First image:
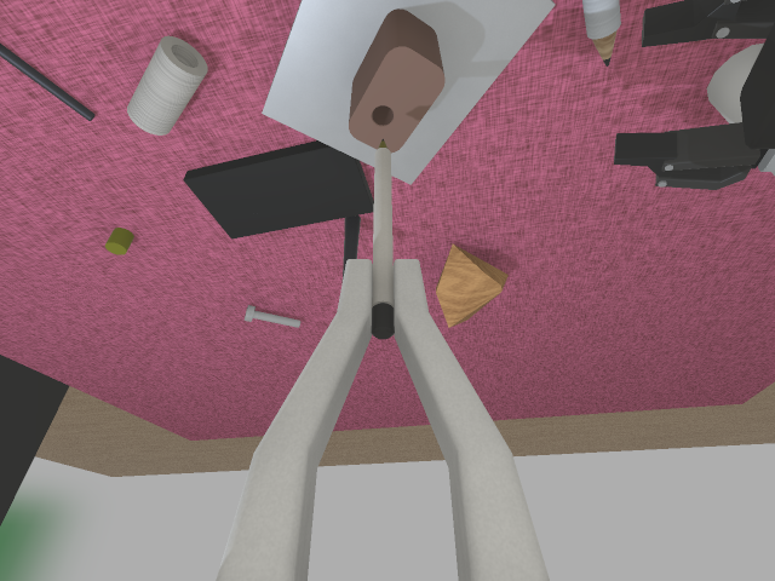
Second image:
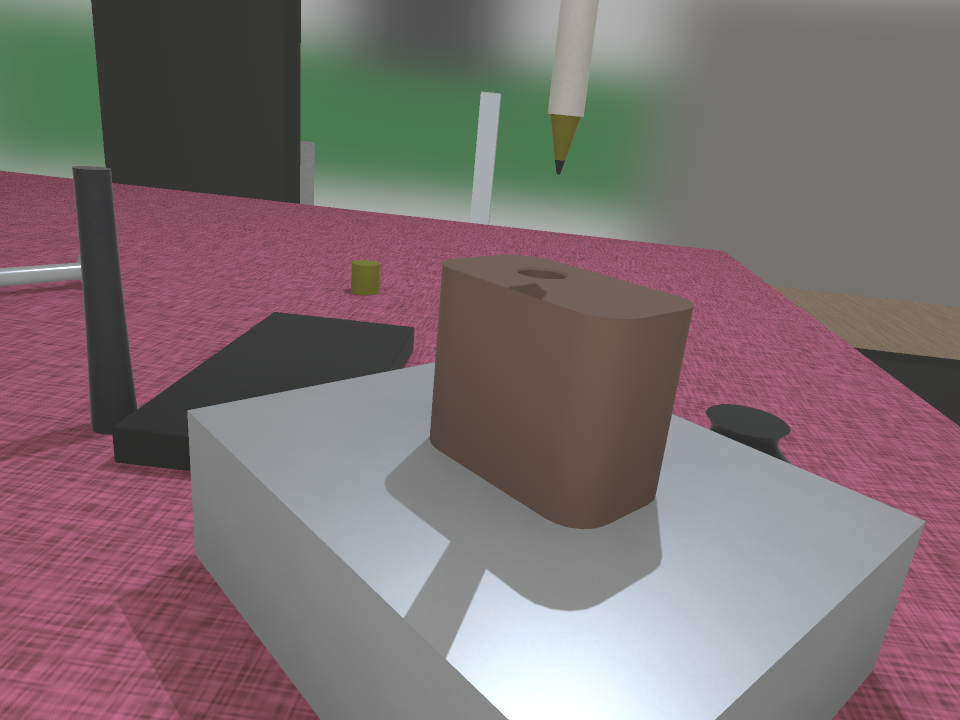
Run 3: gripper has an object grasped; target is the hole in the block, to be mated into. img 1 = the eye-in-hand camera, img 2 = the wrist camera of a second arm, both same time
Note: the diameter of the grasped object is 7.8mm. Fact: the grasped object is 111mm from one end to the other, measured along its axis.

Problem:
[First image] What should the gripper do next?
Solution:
It's lined up and straight, so slide it straight in.
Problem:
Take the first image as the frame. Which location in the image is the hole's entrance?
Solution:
(382, 116)
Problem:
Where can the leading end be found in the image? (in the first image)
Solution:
(382, 139)
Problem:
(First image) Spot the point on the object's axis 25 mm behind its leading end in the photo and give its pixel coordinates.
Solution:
(382, 171)
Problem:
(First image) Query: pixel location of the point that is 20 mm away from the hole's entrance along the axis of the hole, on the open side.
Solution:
(382, 138)
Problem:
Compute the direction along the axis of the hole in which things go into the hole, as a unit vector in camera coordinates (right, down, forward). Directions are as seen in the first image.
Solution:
[0.00, -0.80, 0.60]
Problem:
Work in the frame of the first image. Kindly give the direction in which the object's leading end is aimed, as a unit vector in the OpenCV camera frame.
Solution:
[0.00, -0.80, 0.60]
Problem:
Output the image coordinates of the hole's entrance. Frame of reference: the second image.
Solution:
(542, 272)
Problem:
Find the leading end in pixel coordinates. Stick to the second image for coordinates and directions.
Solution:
(558, 174)
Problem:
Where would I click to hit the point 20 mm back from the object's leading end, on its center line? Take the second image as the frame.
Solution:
(570, 77)
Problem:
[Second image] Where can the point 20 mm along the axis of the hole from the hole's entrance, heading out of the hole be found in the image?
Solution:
(553, 184)
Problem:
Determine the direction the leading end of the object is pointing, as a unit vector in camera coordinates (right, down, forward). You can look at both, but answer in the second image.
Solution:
[-0.10, 0.94, 0.33]
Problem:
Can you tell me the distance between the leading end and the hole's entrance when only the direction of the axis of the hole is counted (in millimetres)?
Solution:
22.4
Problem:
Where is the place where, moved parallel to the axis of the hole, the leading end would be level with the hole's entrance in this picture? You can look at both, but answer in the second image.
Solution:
(545, 273)
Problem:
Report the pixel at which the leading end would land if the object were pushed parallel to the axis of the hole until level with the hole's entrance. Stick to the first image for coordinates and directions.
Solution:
(382, 114)
